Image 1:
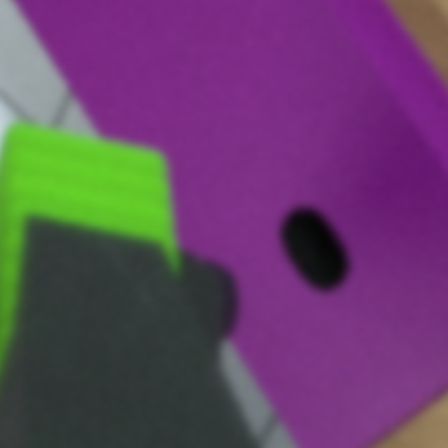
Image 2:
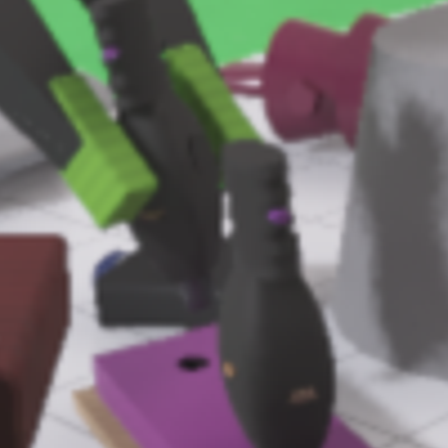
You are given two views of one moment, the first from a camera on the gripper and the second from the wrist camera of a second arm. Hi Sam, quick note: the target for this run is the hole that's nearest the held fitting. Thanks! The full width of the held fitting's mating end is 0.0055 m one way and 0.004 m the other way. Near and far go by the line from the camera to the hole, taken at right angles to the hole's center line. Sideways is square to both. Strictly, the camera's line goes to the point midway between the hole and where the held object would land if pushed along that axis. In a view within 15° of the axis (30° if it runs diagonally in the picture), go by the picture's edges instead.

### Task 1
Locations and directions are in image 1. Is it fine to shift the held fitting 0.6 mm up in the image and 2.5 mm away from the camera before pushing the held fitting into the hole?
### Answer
No. That move goes the wrong way. Tilt the held fitting's tail end 4° up in the image and 8° away from the camera, pivoting on its tip. Turn it 40° counterclockwise, as seen from its tail end. Move the held fitting 0.6 mm up in the image and 2.5 mm towards the camera. Then push it straight in.
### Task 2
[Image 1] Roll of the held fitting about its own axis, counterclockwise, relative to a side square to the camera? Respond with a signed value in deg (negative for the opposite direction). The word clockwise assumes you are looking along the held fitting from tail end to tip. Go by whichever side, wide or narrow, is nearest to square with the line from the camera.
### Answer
-32
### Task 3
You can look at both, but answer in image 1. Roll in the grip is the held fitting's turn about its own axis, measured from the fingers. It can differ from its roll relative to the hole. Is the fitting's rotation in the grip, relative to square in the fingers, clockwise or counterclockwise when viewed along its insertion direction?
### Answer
Counterclockwise
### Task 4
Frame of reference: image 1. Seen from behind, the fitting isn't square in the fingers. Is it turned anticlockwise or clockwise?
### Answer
anticlockwise
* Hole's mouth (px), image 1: [314, 248]
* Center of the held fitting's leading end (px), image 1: [215, 297]
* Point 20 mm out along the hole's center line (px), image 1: [128, 321]
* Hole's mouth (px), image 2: [192, 363]
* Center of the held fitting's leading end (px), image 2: [202, 304]
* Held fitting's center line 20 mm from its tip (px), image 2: [165, 172]
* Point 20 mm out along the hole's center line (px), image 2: [176, 232]
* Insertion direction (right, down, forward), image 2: [0.10, 0.93, 0.37]
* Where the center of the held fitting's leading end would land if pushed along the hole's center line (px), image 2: [209, 359]
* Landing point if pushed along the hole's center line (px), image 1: [289, 267]
